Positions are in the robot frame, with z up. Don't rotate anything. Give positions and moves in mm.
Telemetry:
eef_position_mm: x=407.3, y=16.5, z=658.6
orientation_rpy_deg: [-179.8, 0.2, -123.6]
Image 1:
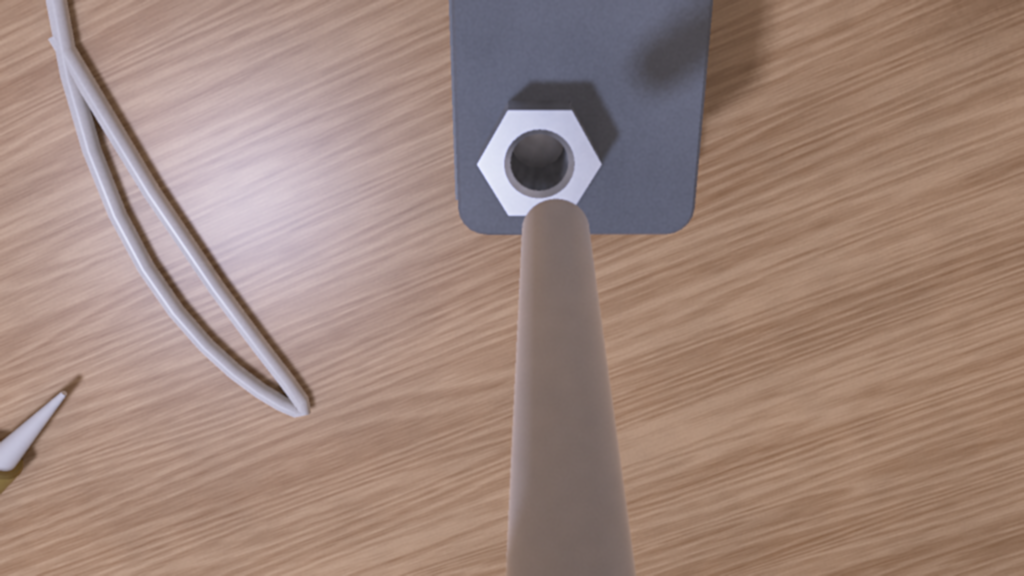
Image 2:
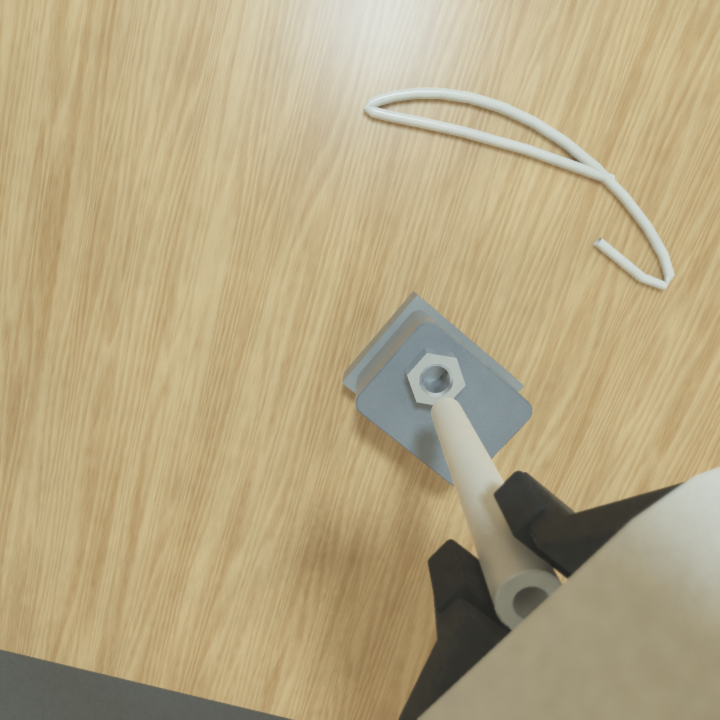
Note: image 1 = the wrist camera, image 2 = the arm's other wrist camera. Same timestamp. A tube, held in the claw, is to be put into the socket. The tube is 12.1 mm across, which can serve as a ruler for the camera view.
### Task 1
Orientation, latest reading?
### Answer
[-179.8, 0.2, -123.6]
